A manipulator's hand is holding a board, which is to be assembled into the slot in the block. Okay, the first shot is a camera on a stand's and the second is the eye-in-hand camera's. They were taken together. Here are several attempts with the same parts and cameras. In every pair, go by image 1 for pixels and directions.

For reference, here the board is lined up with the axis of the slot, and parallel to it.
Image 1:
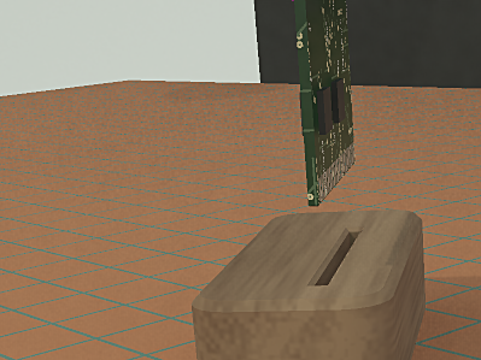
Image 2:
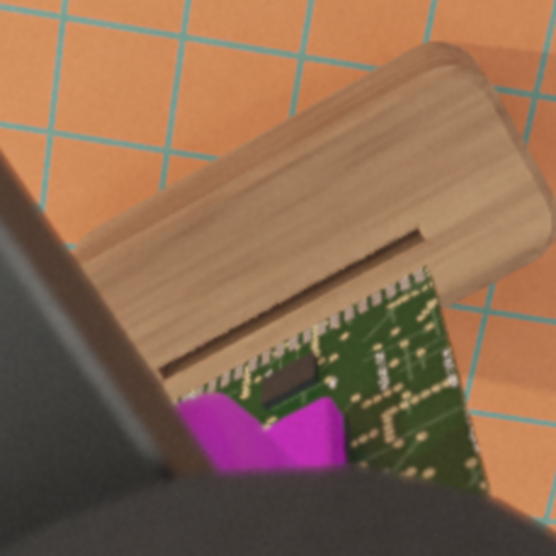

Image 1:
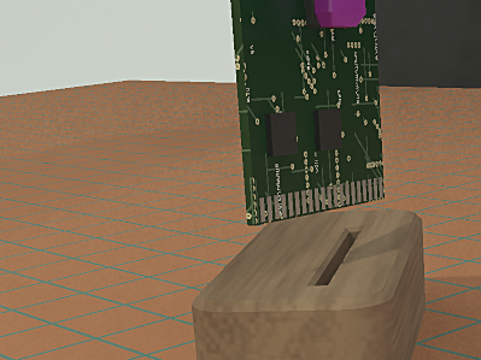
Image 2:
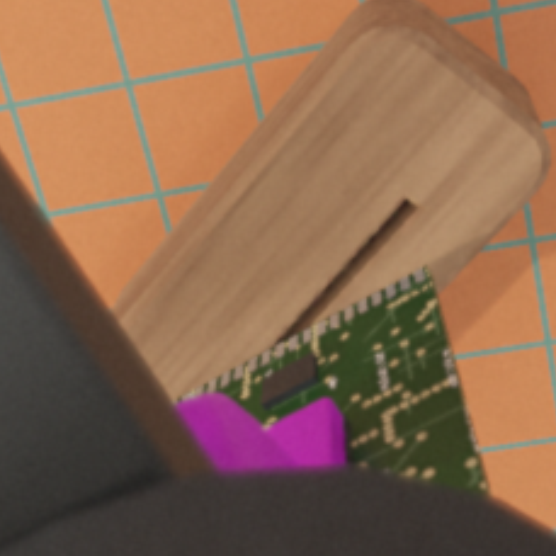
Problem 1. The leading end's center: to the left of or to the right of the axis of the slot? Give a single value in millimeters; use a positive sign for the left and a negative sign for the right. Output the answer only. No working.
2.3
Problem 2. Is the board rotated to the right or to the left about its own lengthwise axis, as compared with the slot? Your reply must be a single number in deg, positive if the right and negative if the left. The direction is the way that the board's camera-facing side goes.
-21.5
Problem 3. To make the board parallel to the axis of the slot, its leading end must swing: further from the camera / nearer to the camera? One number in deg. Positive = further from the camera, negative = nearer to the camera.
5.8
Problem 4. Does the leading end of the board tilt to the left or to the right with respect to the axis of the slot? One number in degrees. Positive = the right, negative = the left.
-0.2
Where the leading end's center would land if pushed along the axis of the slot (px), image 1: (324, 256)

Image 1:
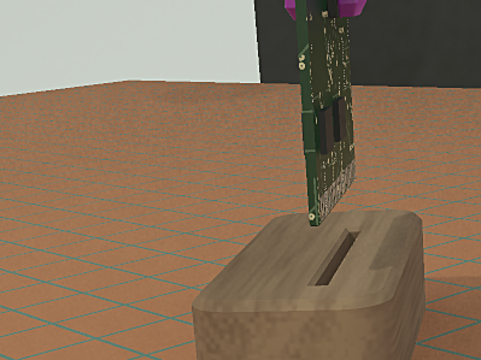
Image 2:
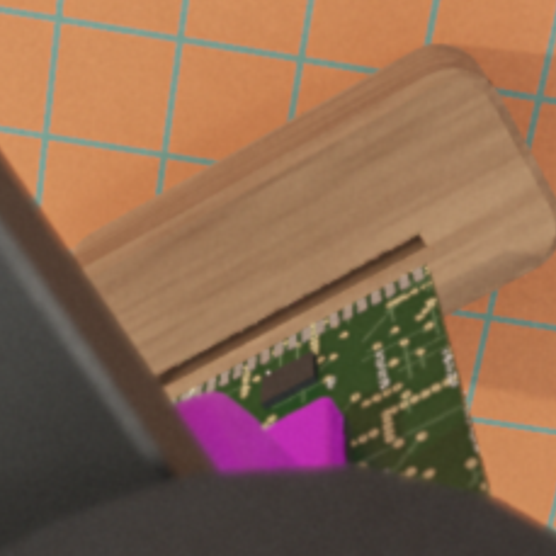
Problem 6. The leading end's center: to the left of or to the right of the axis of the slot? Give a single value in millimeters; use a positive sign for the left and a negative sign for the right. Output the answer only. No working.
0.0
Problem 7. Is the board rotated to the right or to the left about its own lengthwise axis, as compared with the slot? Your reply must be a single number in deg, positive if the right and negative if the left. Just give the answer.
0.0
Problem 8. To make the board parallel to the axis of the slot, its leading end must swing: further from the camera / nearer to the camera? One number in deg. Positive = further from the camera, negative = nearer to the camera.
0.0
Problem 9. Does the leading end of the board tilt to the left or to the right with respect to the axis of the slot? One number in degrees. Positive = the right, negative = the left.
-0.2
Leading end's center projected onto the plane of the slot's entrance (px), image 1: (338, 253)

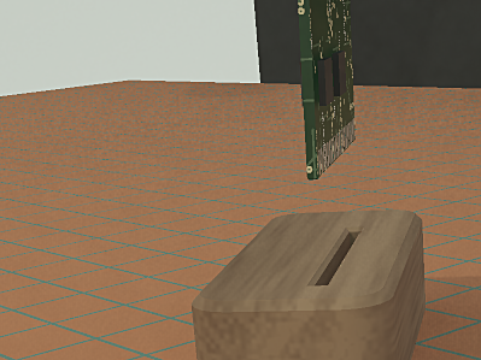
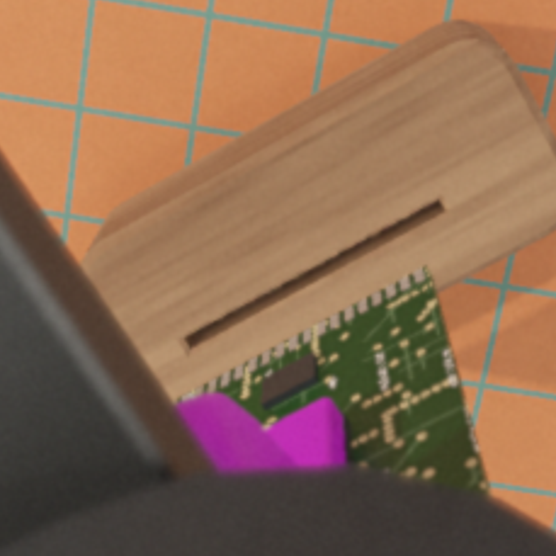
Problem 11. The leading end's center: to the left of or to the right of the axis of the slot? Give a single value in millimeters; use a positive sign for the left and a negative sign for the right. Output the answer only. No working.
-0.2
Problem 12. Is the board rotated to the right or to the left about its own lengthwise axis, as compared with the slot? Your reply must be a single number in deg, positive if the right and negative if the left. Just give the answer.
0.0
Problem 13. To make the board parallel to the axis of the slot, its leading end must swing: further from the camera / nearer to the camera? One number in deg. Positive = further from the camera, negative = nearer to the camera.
-0.1
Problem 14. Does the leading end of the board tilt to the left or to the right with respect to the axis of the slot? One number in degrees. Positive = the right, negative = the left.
-0.9
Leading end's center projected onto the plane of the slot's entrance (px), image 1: (340, 258)
